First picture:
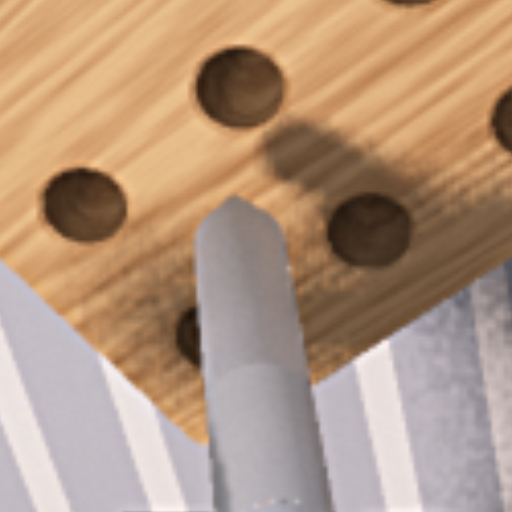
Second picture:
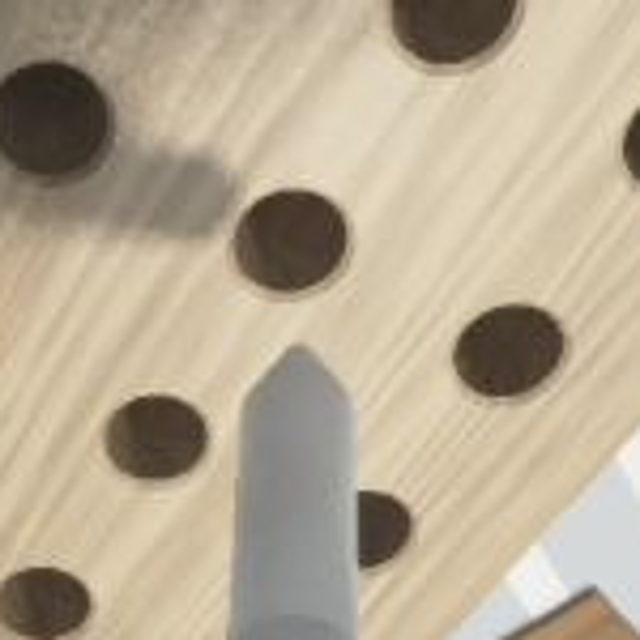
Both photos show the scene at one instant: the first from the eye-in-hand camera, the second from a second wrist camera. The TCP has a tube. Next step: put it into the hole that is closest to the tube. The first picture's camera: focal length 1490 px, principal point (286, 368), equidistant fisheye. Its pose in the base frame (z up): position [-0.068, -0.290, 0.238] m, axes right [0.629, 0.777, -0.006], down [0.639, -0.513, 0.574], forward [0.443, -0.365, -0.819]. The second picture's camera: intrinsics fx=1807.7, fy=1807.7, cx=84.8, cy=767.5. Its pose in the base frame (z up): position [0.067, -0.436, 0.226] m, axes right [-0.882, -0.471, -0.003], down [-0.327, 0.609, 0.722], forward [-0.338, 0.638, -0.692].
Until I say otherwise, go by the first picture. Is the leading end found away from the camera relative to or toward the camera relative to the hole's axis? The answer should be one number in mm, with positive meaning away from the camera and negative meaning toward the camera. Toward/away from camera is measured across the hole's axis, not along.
4
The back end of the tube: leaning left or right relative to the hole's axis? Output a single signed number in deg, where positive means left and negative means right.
-6
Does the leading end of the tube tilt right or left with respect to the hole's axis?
Left
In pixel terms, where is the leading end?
(233, 204)
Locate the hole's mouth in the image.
(240, 91)
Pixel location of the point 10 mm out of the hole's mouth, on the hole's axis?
(237, 121)
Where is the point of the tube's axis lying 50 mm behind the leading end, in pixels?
(264, 440)
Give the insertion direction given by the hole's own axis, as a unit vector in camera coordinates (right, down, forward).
[0.01, -0.57, 0.82]
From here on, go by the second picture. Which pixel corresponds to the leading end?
(298, 354)
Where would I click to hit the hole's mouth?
(290, 246)
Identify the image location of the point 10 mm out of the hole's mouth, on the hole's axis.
(297, 293)
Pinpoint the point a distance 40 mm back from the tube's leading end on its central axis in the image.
(292, 627)
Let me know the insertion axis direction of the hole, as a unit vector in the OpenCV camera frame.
[0.00, -0.72, 0.69]
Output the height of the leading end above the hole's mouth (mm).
27 mm
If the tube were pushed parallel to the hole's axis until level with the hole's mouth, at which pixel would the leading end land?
(279, 217)
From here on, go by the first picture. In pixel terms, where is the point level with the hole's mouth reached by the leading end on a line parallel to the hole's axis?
(240, 115)
